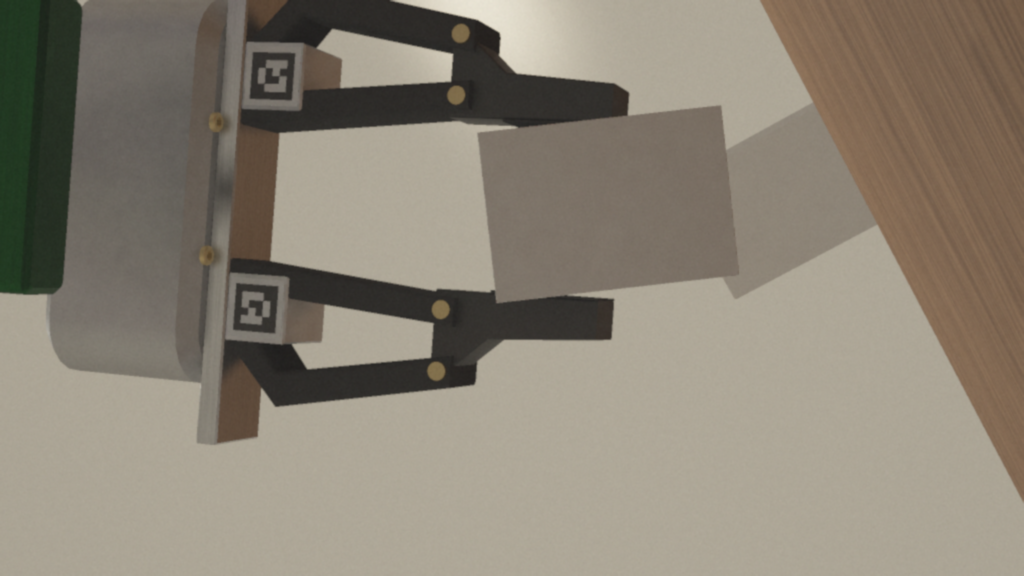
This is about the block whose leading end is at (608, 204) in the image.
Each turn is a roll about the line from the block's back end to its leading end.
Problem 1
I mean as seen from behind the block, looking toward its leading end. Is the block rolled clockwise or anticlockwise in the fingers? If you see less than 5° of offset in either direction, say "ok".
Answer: Clockwise
